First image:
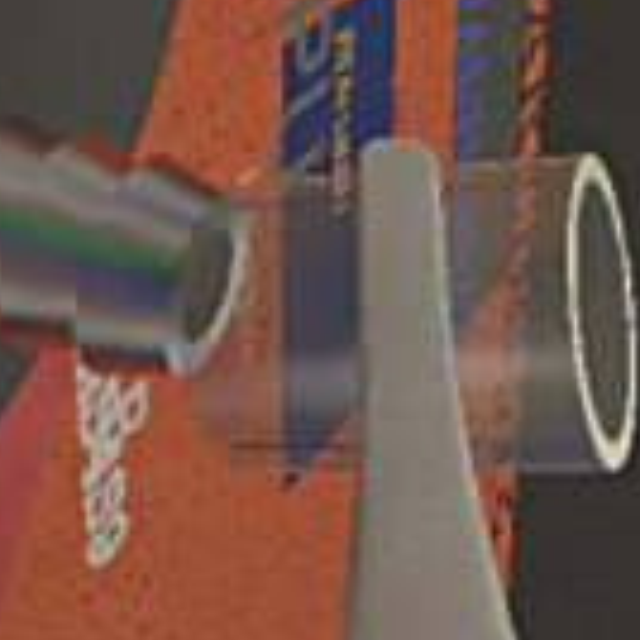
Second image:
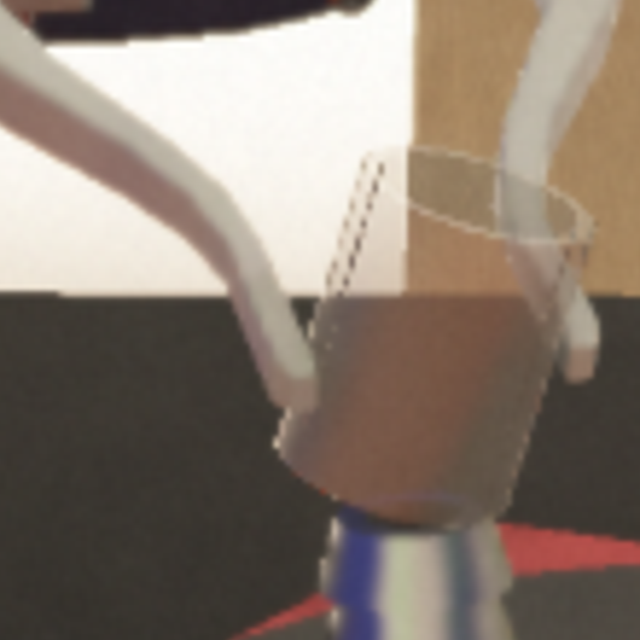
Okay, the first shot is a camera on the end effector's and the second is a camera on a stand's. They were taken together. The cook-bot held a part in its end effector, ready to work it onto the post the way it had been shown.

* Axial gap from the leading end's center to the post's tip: 3.2 mm
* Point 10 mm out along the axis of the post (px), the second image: (408, 398)
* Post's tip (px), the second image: (413, 514)
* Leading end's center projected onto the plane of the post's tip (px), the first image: (201, 311)
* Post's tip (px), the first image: (208, 286)
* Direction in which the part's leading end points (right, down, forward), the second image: [-0.33, 0.90, 0.30]
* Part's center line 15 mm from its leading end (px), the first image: (447, 315)
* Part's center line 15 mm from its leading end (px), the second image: (442, 311)
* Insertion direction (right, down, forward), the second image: [-0.01, 0.96, 0.28]

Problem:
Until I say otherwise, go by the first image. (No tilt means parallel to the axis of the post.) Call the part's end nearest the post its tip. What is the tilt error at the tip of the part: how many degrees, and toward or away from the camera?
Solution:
7° away from the camera

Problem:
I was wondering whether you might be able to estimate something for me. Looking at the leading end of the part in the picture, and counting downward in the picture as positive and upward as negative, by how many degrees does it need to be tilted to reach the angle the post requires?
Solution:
-17°

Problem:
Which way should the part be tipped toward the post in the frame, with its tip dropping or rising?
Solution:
rising

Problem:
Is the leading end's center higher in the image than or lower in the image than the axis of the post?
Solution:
Lower

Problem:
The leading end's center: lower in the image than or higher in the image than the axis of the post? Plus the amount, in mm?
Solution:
1.8 mm lower
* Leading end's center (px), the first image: (242, 324)
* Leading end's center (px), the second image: (392, 475)
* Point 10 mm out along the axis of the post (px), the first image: (338, 325)
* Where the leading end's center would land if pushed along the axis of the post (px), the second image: (393, 512)
